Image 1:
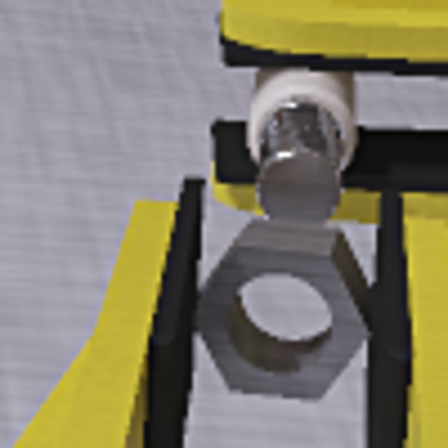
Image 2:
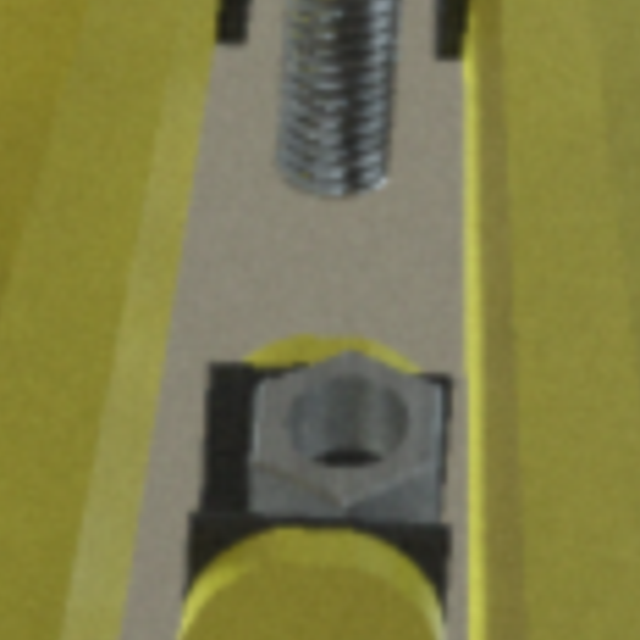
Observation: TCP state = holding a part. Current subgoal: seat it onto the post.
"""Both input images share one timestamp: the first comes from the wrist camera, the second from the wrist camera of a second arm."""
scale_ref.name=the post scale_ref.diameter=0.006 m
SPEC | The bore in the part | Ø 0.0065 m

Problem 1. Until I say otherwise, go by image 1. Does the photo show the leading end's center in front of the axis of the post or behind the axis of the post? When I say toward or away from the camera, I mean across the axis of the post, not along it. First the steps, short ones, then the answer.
Image 1: leading end at (291, 291), post at (298, 191)
Image 2: leading end at (347, 421), post at (331, 169)
Let g be the gap along the axis, d the offset away from image 1's camera, and s the offset to the right in image 1
s ≈ 0.0 mm
In image 1 it looks 6.2 mm out along the axis: 0.3 g + 0.95 d = 6.2
In image 2 it looks 12.5 mm out along the axis: 0.84 g + 0.55 s = 12.5
Solving: g = 14.9 mm, d = 1.8 mm
=> behind
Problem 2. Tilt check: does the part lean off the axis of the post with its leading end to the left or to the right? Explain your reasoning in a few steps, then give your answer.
Leading end at (291, 291)
10 mm back along its center line: (266, 358)
If it were straight, that would be at (288, 349)
The difference has a component of 21.2 px to the left
At about 17.17 px/mm, that's 21.2 / 17.17 = 1.2 mm
Its rear end leans asin(1.2 / 10) = 7° that way, so its leading end points to the right
=> right
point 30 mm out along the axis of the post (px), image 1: (288, 352)
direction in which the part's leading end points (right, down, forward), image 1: [0.09, -0.31, 0.95]
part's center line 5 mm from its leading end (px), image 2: (347, 493)
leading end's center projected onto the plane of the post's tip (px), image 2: (367, 170)
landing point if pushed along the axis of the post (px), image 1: (296, 217)
